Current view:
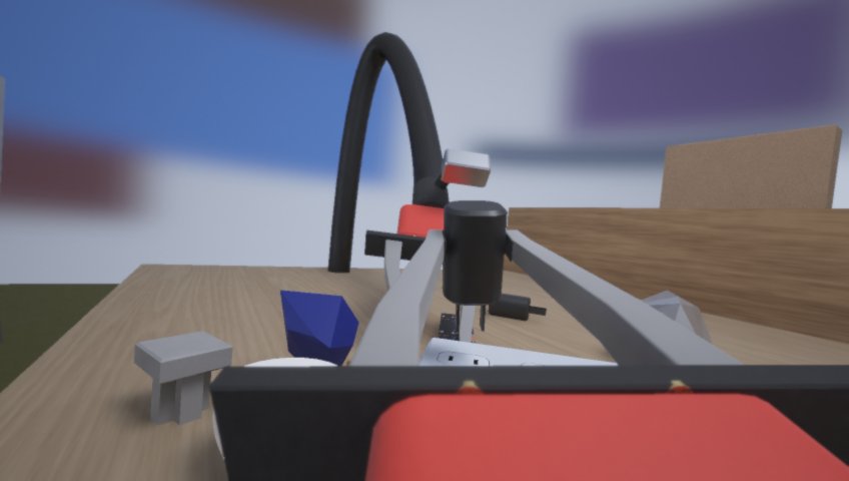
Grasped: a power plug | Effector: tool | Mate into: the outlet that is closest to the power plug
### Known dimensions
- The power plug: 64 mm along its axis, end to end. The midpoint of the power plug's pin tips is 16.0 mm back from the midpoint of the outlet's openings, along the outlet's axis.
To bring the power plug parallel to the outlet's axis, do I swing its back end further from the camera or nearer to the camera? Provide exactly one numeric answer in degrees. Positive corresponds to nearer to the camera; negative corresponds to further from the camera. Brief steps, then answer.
If it were straight, the power plug would be seen about 75° from end-on
It's seen about 59° from end-on
Its back end leans 75 - 59 = 16° nearer to the camera, so its bottom points further from the camera
Answer: -16
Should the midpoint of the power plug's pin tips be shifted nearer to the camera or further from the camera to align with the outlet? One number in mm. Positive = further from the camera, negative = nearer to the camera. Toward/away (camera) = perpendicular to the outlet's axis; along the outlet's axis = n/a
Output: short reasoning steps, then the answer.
Bottom at (469, 328), outlet at (463, 360)
Gap along the axis ≈ 16.0 mm
Pushed straight in, it lands at (466, 359)
Its miss has a component of 1.5 px further from the camera
Scale that way ≈ 0.69 px/mm
Offset = 1.5 / 0.69 = 2.2 mm
Answer: -2.2
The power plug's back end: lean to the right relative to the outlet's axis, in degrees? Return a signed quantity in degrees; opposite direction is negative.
-3
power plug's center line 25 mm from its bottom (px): (471, 283)
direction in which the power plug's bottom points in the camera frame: [0.00, 0.95, 0.30]
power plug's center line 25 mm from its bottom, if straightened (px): (474, 279)
